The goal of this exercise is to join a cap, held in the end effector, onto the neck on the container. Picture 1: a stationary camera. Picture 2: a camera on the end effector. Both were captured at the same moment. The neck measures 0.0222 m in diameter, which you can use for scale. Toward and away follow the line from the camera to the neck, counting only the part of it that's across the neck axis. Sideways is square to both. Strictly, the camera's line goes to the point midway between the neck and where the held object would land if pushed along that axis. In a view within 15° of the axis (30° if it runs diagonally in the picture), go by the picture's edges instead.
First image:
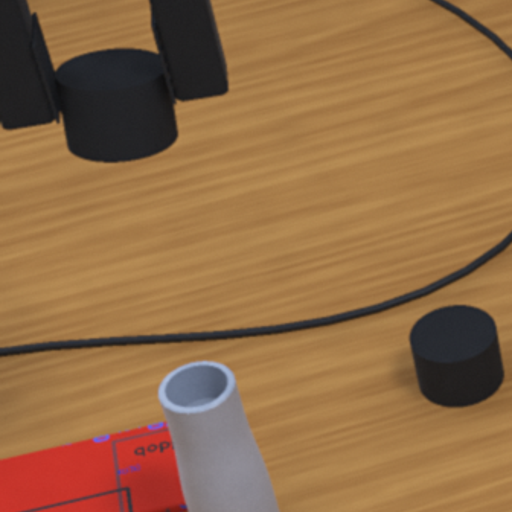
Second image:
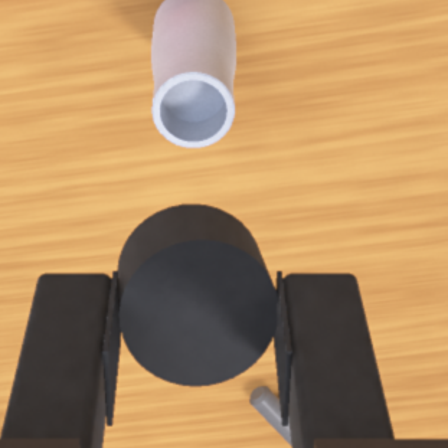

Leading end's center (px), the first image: x=123, y=140
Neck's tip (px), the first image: x=196, y=385
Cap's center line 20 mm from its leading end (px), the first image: x=111, y=70
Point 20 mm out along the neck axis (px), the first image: x=180, y=334
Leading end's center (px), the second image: x=190, y=272
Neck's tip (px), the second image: x=193, y=111
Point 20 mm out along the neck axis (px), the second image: x=193, y=144
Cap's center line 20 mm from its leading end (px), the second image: x=199, y=314
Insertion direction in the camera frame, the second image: [0.00, -0.51, 0.86]
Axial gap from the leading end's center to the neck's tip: 85.3 mm
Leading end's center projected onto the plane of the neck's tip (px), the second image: x=192, y=97
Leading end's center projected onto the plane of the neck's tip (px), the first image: x=194, y=376
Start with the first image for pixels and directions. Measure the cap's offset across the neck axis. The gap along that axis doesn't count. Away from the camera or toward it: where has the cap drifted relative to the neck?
Away from it
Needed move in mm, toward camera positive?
4.2 mm
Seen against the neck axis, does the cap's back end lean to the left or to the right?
Right
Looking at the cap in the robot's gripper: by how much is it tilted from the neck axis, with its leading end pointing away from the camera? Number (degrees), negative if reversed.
-10.1
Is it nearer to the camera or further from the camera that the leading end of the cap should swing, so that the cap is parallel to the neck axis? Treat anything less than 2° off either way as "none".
Further
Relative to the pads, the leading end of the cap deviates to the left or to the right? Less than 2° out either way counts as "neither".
Left
